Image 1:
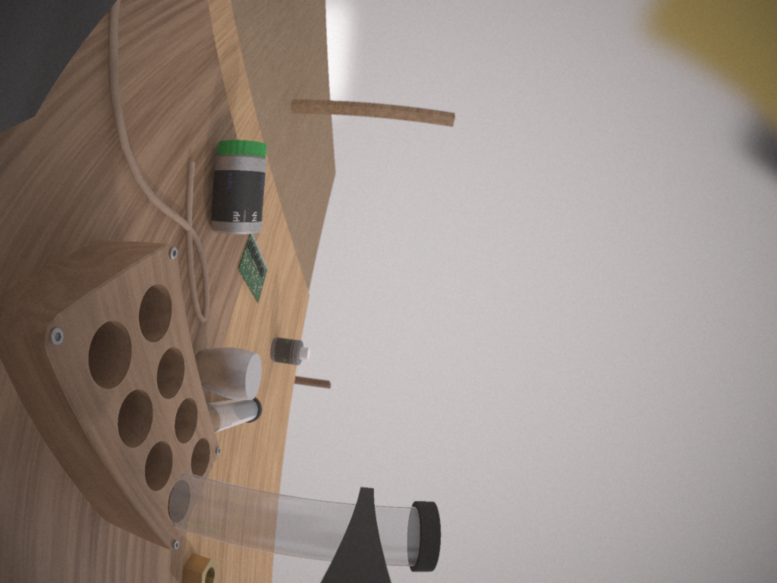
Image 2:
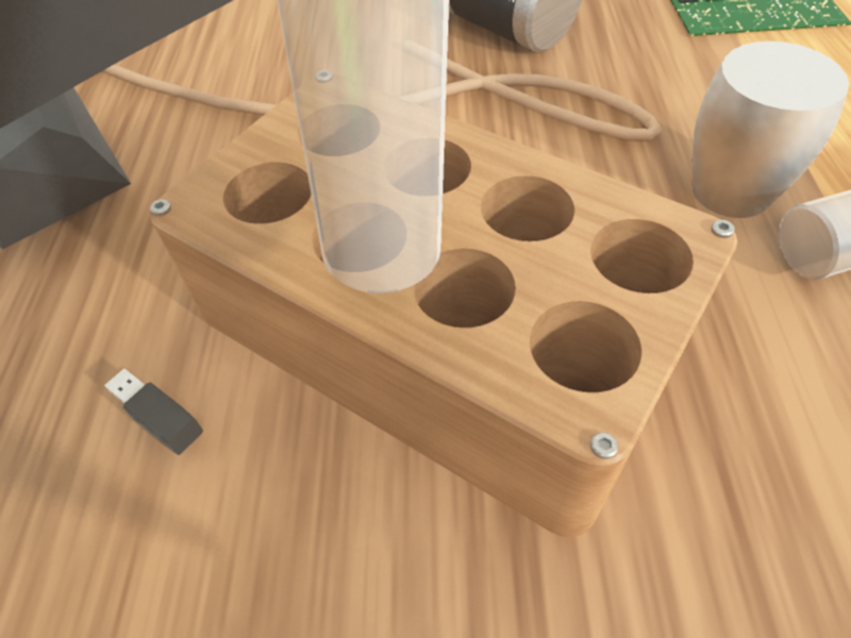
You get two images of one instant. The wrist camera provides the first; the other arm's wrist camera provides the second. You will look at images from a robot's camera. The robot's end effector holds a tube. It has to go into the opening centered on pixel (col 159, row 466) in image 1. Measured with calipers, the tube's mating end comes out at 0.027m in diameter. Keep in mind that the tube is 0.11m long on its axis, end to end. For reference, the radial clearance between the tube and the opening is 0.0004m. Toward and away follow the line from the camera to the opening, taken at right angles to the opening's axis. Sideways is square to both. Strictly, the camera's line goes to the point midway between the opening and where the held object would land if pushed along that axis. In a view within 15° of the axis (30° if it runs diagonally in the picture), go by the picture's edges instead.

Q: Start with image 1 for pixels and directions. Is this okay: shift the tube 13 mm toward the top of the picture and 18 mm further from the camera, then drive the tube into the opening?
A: Not yet. Swing the tube's rear end 2.3° nearer to the camera, pivoting on its tip. Then make that move, and push it straight in.
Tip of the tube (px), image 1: (182,500)
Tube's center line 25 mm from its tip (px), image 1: (233,514)
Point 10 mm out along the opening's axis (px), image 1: (175,471)
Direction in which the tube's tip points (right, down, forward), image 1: [-0.99, -0.11, -0.06]
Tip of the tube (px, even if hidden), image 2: (381,250)
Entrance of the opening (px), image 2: (464,286)
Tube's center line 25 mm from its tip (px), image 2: (375,163)
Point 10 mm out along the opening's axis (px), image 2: (464,262)
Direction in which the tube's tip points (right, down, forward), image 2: [0.00, 0.61, 0.79]
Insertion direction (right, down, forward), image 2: [0.04, 0.59, 0.80]
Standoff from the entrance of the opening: 27 mm
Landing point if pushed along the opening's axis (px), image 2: (390,319)
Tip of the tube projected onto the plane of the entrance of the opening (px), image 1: (135,483)
